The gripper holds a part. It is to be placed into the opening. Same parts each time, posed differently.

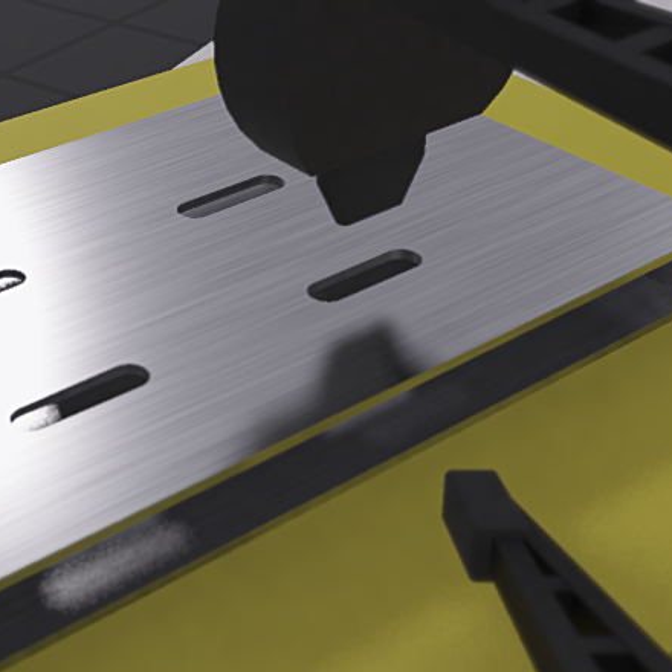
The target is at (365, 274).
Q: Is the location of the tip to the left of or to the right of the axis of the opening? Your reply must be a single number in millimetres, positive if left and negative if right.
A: 0
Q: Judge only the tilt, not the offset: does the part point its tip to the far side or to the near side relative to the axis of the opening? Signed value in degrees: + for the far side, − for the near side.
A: 0
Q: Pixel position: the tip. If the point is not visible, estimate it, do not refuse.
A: (369, 211)
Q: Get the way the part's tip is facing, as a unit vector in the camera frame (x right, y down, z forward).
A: [0.03, 0.79, 0.61]

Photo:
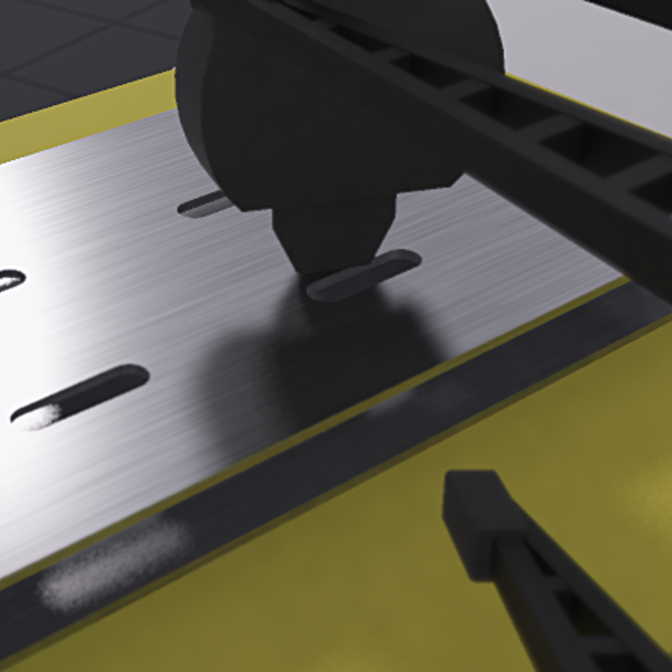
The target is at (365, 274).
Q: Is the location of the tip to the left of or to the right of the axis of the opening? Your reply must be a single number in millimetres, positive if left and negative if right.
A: 5
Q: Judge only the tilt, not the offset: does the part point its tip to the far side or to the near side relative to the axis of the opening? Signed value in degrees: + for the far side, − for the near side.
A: -7
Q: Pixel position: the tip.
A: (333, 266)
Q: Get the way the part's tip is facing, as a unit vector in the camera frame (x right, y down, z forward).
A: [0.03, 0.86, 0.51]

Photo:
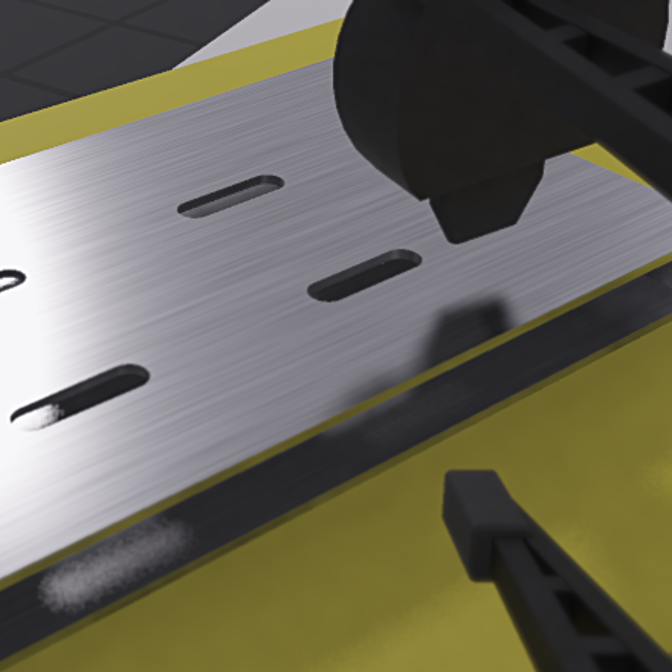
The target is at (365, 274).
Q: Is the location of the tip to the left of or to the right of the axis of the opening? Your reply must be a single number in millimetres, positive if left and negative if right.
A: -18
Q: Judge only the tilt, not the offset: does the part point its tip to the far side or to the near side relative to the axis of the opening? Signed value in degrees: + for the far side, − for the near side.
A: 3
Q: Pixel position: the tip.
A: (482, 230)
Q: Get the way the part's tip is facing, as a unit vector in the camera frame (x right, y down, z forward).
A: [0.05, 0.76, 0.65]
